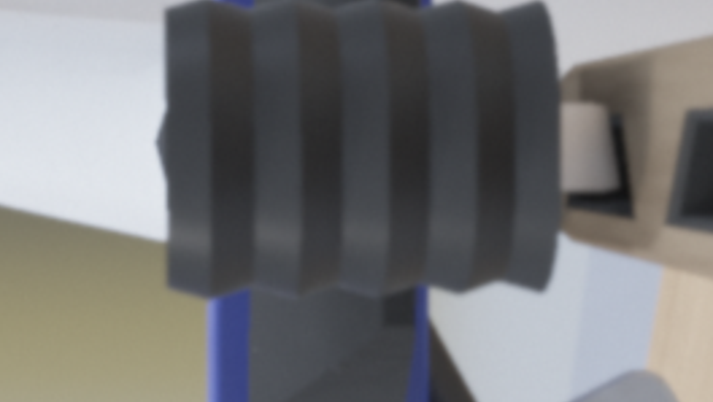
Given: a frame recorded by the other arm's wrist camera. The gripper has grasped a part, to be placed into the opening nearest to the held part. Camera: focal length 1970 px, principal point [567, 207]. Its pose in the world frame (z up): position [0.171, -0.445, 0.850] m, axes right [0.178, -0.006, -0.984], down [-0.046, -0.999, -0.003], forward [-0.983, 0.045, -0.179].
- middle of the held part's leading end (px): [584, 146]
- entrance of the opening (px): [598, 164]
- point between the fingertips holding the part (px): [400, 148]
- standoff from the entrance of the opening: 2 mm
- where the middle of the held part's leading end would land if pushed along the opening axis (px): [604, 146]
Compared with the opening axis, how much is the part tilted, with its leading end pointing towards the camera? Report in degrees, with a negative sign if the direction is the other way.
-0.9
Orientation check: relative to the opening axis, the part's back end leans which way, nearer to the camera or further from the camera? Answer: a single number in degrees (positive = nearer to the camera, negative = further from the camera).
+0.9
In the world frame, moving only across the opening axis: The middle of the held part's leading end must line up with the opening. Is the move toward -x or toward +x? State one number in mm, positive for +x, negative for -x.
-3
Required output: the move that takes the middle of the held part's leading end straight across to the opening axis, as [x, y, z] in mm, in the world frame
[-3.3, -1.8, 0.0]
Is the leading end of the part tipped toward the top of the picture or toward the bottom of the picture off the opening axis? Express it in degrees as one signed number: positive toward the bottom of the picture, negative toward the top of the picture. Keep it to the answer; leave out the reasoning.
-1.3
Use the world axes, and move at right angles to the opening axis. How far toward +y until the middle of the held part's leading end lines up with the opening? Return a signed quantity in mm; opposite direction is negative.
-2
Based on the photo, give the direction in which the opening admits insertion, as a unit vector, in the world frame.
[0.00, -0.01, -1.00]
